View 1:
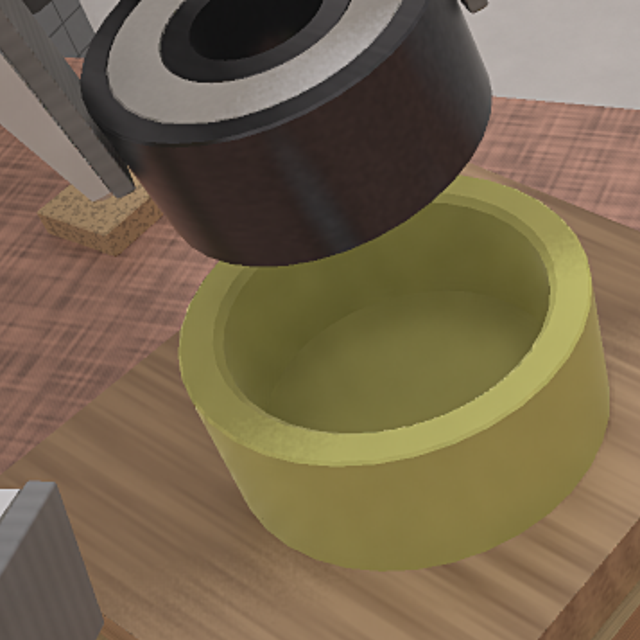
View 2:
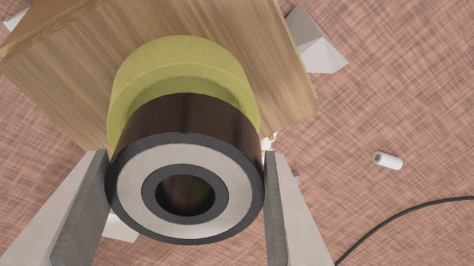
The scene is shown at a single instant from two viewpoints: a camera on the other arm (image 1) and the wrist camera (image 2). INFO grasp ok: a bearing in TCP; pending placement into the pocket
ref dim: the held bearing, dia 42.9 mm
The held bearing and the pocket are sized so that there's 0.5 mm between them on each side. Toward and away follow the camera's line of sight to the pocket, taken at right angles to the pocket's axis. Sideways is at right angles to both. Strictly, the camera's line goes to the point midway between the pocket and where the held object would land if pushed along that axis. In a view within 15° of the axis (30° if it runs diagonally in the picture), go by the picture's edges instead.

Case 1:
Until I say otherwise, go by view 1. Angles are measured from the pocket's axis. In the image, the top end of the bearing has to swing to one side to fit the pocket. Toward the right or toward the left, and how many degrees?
Toward the right, 9°

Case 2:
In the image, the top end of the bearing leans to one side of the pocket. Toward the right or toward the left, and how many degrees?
Toward the left, 9°

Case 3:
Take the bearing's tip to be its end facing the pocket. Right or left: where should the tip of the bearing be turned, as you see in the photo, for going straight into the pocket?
left

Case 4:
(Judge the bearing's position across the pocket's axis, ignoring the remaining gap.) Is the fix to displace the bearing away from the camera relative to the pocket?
No

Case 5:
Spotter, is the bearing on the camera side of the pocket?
No

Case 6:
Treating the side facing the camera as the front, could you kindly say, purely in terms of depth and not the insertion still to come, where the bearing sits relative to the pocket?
Behind it
